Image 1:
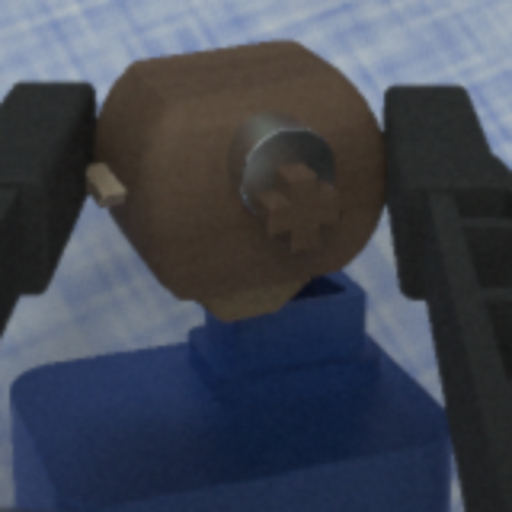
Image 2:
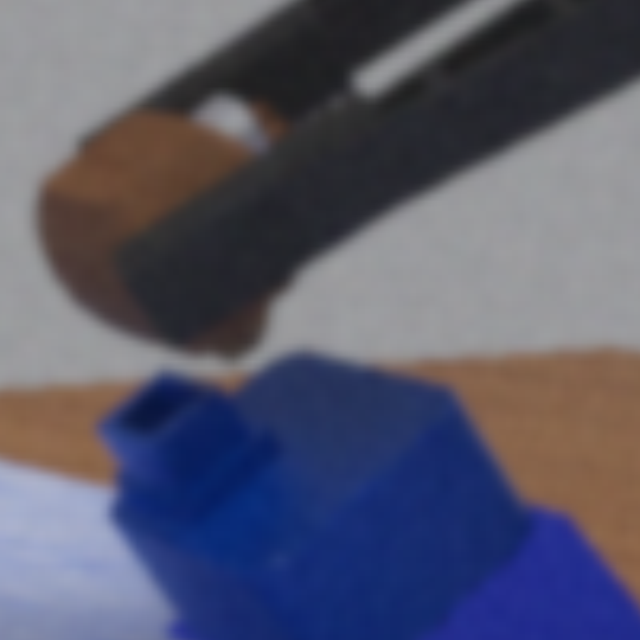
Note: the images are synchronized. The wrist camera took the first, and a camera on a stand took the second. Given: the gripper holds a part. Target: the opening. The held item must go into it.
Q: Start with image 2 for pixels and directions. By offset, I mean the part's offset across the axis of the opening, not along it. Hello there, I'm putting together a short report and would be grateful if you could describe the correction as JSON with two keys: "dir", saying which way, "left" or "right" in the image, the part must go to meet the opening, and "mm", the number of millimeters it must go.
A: {"dir": "left", "mm": 12}
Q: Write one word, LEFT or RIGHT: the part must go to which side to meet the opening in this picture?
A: LEFT
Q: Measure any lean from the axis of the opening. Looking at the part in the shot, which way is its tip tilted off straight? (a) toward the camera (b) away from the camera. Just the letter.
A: b
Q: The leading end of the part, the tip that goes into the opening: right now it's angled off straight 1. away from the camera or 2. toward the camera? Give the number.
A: 1
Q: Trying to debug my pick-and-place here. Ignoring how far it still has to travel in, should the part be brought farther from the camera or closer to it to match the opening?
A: Farther
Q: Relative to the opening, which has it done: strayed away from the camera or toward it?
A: toward
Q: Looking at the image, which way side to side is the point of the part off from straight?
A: Left
